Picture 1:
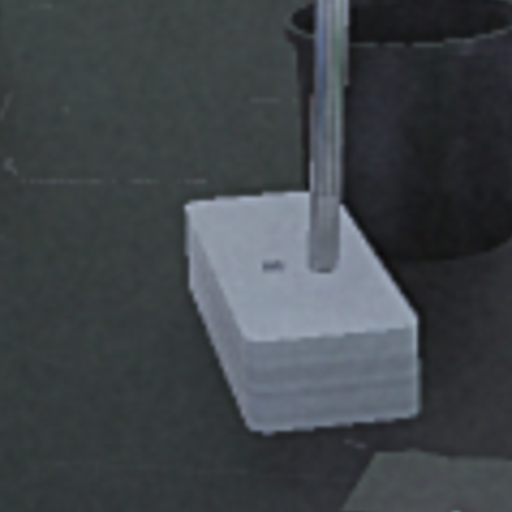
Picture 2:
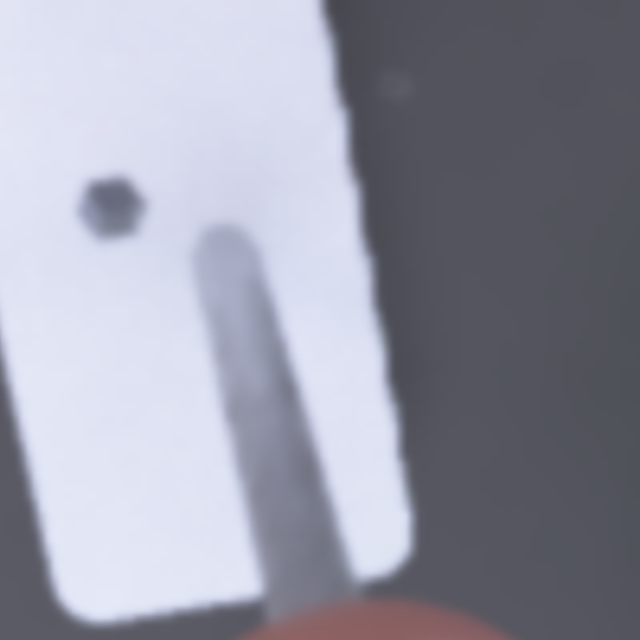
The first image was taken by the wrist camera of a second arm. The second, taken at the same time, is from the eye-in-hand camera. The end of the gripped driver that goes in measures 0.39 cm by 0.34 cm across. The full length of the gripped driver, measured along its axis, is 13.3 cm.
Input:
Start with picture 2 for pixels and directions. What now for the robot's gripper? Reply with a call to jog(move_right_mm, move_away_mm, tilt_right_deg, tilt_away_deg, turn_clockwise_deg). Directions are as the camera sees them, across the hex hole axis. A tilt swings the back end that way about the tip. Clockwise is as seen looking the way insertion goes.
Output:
jog(-6.2, -2.4, -4, 5, -4)
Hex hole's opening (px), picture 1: (273, 266)
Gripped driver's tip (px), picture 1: (322, 269)
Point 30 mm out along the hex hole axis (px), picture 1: (264, 36)
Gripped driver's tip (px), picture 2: (224, 252)
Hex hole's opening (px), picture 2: (112, 208)
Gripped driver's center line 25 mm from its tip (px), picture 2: (262, 402)
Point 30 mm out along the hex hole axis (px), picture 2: (97, 438)
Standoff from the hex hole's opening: 0.3 mm
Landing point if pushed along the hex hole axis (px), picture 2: (224, 250)
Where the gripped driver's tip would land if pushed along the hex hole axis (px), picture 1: (323, 271)

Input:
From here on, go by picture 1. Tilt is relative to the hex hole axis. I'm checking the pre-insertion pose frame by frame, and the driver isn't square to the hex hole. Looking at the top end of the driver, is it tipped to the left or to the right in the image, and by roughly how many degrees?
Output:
To the right, about 3.9°

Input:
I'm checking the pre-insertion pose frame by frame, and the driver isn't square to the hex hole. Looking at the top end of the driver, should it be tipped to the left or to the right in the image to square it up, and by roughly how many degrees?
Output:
To the left, about 3.9°
